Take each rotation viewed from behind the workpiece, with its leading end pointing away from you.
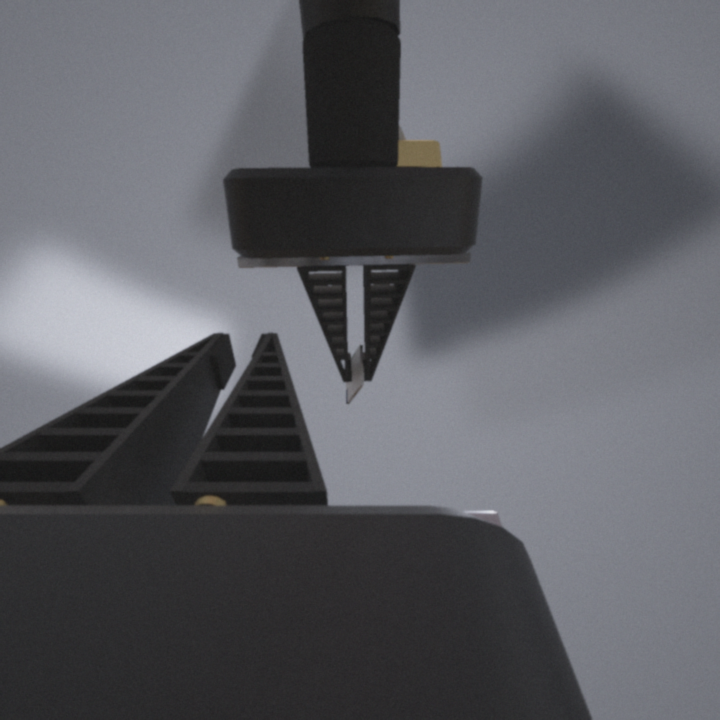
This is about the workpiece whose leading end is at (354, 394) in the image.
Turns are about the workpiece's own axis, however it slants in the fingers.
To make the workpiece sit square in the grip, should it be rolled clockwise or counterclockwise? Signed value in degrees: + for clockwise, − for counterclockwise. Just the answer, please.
22
